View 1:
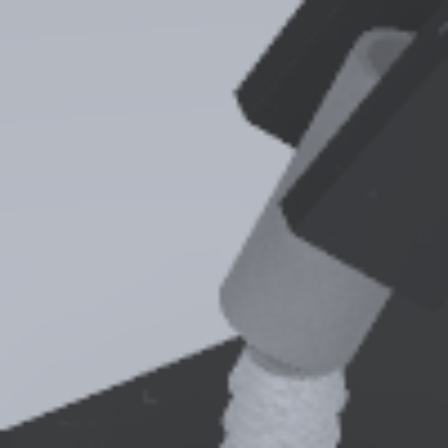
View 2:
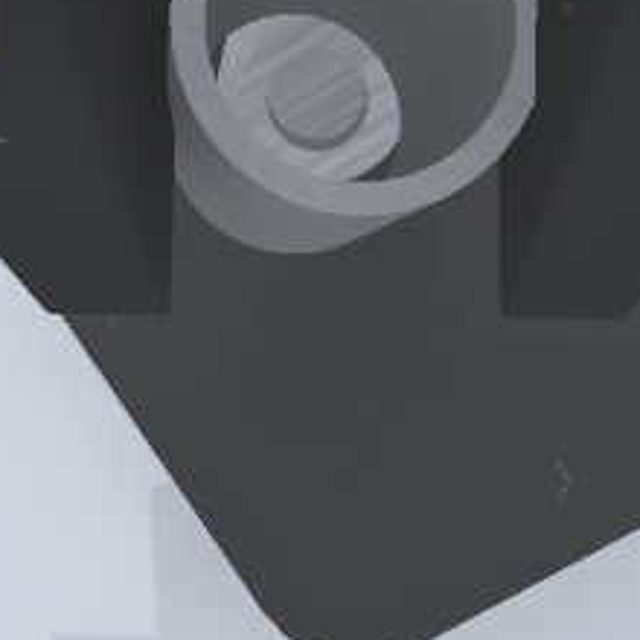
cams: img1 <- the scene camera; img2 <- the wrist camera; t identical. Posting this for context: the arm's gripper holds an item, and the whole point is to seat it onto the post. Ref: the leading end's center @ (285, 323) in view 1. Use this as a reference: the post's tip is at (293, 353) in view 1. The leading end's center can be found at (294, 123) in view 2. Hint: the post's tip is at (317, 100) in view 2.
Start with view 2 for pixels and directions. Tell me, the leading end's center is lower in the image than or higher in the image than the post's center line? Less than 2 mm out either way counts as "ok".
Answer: ok

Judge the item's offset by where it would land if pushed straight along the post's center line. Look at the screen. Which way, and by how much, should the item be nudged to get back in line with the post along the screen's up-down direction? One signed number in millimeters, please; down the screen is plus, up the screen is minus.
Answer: -1.1 mm

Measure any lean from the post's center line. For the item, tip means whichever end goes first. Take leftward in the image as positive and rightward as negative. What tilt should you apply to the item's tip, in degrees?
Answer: -5°

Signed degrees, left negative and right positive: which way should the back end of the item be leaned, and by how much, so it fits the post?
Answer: -5°

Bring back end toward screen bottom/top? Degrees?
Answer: Toward screen bottom, 17°

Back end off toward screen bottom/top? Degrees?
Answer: Toward screen top, 17°
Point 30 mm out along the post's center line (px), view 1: (327, 151)
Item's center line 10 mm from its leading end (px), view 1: (319, 263)
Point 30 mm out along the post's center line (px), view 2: (328, 183)
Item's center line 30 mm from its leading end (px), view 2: (340, 55)
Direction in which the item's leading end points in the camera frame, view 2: [-0.10, -0.07, 0.99]
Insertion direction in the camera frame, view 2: [-0.02, -0.36, 0.93]
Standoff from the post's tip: 0.0034 m
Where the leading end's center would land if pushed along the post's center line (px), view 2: (293, 115)
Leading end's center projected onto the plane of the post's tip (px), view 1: (282, 345)
